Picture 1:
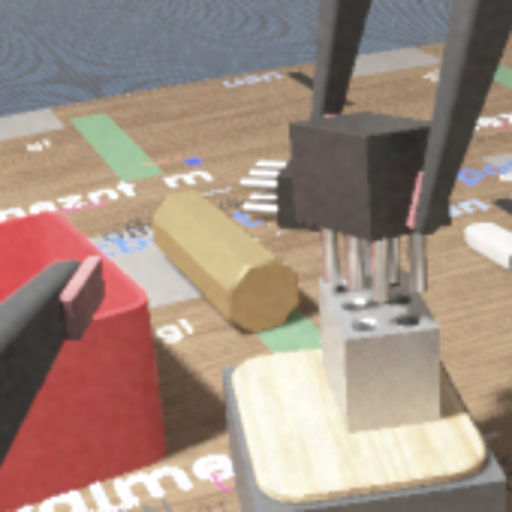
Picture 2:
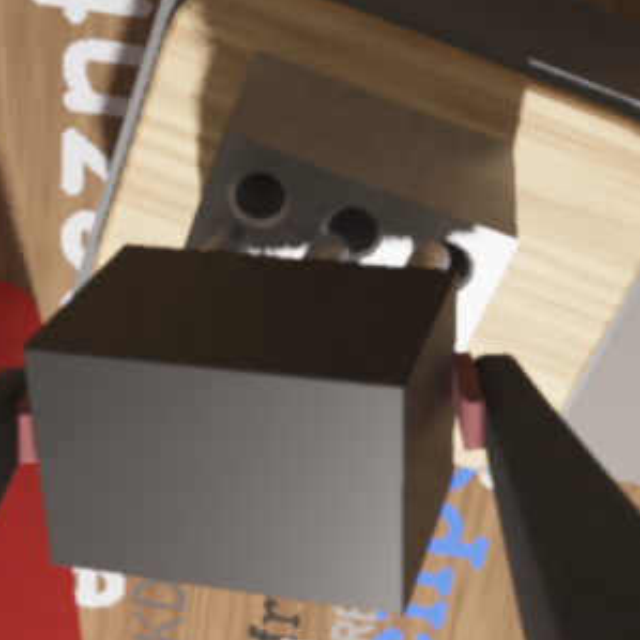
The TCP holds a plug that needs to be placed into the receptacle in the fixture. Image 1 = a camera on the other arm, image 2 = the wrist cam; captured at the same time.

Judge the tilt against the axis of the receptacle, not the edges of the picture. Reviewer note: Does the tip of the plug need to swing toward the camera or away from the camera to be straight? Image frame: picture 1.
The tip needs to swing 10.1° away from the camera.
